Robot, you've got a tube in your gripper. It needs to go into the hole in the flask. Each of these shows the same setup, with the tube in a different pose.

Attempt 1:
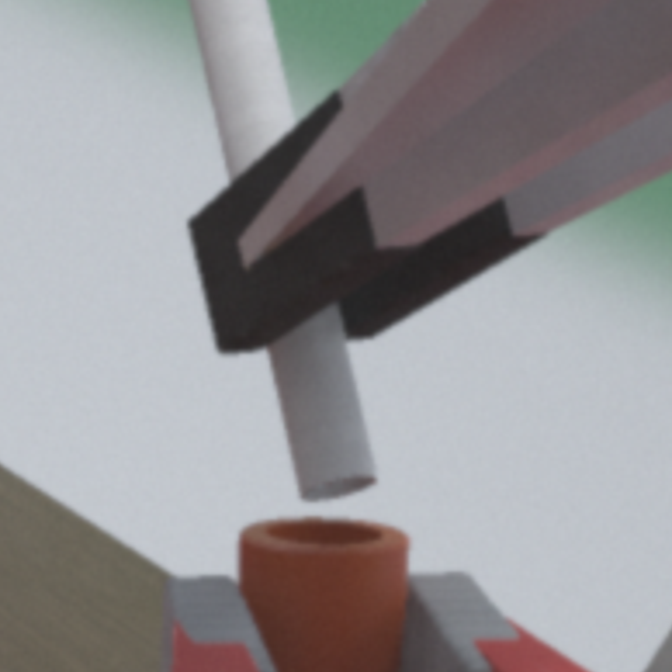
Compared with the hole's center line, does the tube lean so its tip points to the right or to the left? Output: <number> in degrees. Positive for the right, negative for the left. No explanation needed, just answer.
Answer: 15

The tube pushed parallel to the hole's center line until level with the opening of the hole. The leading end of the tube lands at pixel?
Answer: (337, 522)

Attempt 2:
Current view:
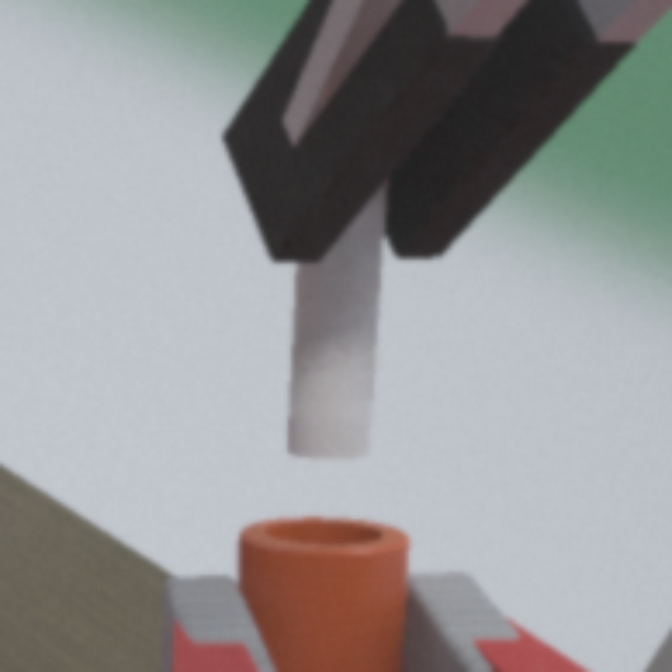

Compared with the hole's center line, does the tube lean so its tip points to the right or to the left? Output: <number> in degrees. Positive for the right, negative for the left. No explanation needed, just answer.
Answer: 0

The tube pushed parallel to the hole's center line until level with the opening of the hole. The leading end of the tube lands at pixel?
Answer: (323, 532)

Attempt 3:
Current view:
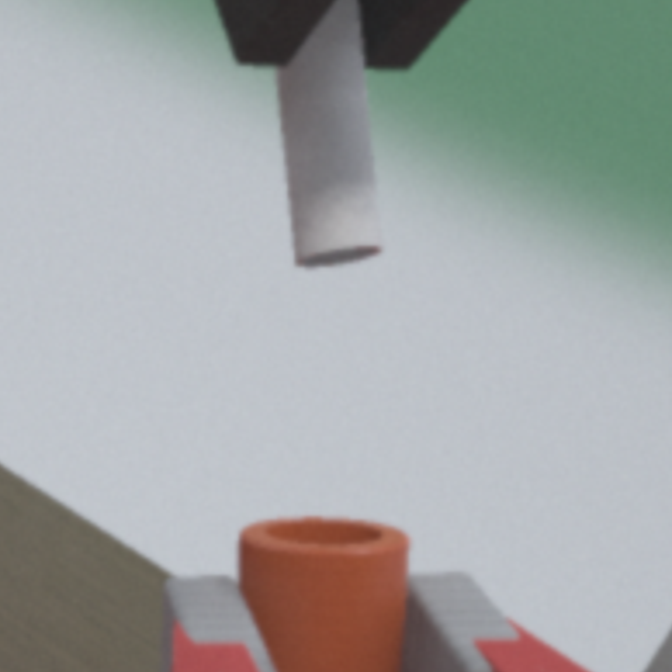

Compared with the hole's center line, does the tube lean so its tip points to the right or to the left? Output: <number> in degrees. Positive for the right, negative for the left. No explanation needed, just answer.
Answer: 9

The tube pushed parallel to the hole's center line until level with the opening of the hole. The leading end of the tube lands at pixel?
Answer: (322, 537)

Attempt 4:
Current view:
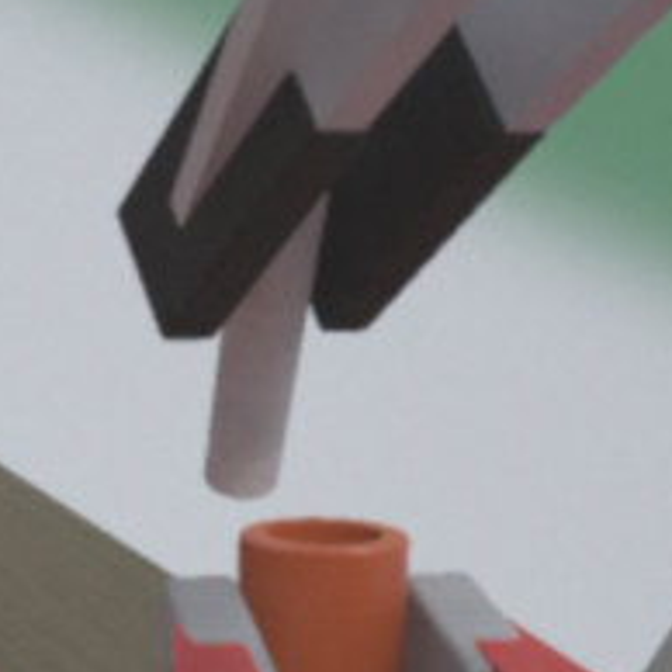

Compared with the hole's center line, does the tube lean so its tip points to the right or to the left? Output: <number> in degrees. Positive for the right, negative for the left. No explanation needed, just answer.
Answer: -6

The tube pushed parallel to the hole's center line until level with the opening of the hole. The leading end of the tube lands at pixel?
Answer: (239, 511)

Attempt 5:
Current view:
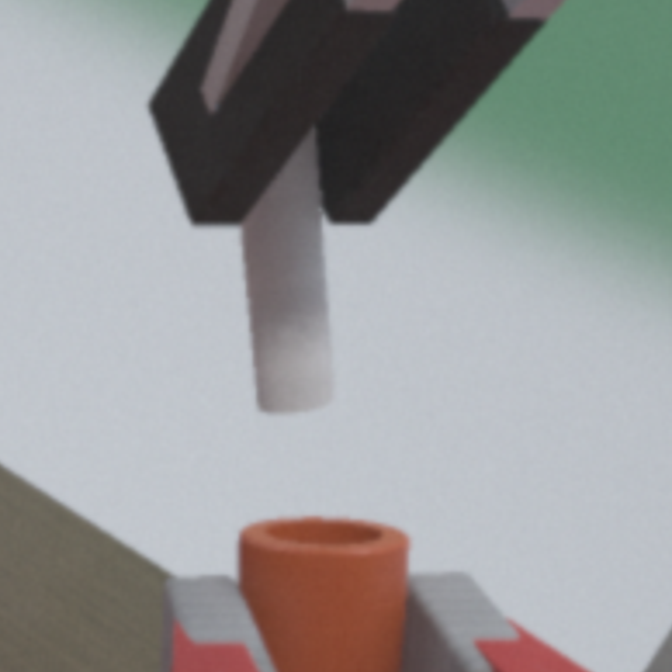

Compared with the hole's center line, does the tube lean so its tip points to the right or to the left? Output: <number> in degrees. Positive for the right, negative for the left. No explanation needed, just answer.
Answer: 7

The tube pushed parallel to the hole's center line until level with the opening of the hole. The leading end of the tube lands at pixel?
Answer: (290, 512)
